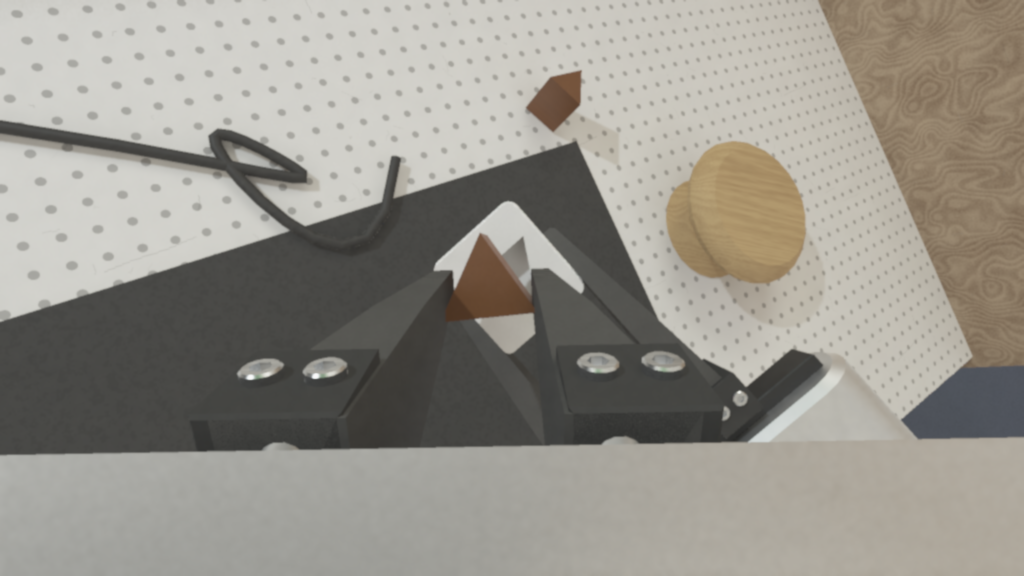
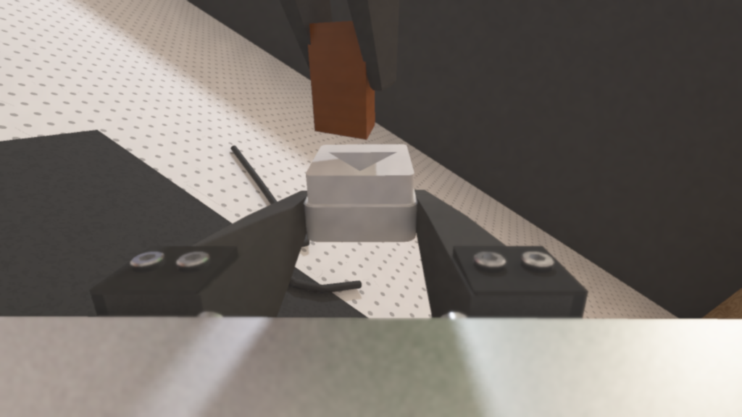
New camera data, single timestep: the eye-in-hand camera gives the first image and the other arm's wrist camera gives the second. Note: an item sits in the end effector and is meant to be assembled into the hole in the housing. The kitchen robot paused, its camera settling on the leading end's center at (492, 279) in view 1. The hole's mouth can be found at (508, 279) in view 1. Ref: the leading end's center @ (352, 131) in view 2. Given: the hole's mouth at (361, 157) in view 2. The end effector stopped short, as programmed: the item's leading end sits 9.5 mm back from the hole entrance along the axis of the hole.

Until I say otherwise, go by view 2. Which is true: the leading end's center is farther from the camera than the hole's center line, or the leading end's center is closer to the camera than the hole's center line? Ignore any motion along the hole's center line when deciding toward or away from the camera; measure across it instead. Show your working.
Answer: Leading end at (352, 131), hole at (361, 157)
Gap along the axis ≈ 9.5 mm
Pushed straight in, it lands at (352, 155)
Its miss has a component of 3.0 px farther from the camera
Scale that way ≈ 0.7 px/mm
Offset = 3.0 / 0.7 = 4.3 mm
So: Farther

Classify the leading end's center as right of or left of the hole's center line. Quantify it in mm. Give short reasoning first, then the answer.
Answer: Leading end at (352, 131), hole at (361, 157)
Gap along the axis ≈ 9.5 mm
Pushed straight in, it lands at (352, 155)
Its miss has a component of 9.0 px left
Scale that way ≈ 2.5 px/mm
Offset = 9.0 / 2.5 = 3.6 mm
So: Left, 3.6 mm

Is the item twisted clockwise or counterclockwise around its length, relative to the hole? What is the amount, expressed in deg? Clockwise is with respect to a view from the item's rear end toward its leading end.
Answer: Counterclockwise, 24 degrees
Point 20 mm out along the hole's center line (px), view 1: (508, 283)
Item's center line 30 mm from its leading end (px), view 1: (487, 286)
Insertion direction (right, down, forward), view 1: [0.00, -0.09, 1.00]
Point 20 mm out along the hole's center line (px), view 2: (360, 105)
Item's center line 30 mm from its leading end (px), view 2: (349, 48)
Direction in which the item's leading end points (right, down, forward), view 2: [0.01, 0.91, 0.41]
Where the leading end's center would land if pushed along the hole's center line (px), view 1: (493, 277)
